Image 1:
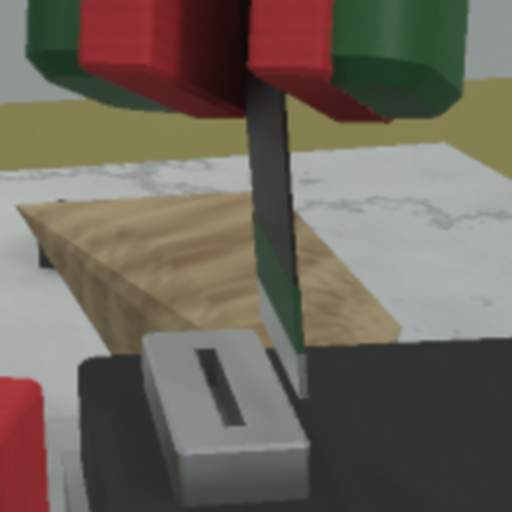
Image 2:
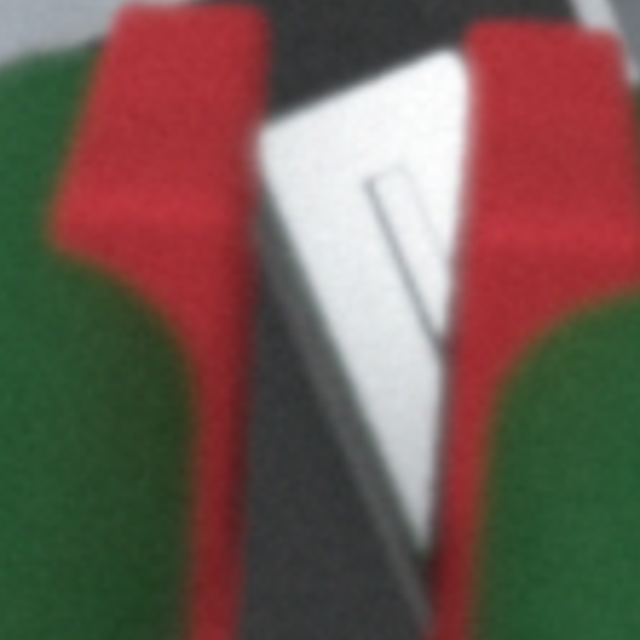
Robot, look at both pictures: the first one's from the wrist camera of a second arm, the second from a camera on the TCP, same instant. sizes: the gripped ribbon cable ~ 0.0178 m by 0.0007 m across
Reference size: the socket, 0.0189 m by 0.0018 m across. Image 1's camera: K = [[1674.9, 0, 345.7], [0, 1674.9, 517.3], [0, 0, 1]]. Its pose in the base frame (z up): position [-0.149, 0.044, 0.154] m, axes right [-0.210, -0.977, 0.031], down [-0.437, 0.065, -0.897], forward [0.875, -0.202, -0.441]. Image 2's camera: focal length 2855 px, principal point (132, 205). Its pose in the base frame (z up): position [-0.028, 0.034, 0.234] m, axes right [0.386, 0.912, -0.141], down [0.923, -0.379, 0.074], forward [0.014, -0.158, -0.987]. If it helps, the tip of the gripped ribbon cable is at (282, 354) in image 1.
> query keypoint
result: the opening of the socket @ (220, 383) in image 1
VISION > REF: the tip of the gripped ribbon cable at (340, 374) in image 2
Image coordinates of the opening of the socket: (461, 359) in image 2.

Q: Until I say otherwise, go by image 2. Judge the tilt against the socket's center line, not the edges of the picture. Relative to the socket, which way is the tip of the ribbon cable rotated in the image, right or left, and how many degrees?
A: Left, 3.6 degrees

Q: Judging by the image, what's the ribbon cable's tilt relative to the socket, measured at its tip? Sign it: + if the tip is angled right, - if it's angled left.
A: -3.6°

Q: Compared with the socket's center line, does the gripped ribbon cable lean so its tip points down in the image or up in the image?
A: down

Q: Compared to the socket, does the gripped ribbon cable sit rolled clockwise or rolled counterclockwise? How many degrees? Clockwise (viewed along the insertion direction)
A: 1.0° counterclockwise

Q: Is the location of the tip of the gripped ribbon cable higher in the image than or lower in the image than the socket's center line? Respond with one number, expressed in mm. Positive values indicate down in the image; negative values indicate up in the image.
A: 0.4

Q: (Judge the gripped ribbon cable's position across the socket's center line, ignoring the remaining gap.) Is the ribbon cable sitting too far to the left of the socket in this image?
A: Yes

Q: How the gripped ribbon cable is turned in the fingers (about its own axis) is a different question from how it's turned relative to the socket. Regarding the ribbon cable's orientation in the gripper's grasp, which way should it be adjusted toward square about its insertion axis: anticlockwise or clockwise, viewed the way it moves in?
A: Clockwise

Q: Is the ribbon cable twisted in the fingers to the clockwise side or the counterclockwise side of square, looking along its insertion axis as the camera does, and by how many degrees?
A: the counterclockwise side, 27.1 degrees

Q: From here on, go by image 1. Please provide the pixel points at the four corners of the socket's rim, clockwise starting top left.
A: (195, 346), (215, 345), (247, 424), (225, 425)

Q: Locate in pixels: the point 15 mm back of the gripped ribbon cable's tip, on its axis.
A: (270, 189)

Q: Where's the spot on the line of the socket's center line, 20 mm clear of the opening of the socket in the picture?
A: (219, 157)

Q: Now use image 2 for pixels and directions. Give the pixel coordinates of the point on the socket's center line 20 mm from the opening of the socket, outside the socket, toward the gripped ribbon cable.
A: (448, 421)

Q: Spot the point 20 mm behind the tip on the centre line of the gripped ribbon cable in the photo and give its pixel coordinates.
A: (338, 394)

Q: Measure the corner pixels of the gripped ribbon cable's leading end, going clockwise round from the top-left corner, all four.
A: (257, 204), (271, 198), (423, 544), (409, 550)

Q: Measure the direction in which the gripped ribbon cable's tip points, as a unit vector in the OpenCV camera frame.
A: [0.08, 0.02, 1.00]

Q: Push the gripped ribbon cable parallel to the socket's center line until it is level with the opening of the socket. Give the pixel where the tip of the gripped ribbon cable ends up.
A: (344, 365)

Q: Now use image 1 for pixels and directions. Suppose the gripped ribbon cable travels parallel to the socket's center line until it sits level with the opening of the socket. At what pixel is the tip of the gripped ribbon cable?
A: (282, 387)

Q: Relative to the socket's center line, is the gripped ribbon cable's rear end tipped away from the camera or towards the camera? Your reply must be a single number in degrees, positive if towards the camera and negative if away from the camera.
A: 4.3

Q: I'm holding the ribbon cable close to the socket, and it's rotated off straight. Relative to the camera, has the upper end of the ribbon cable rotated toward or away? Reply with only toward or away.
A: toward
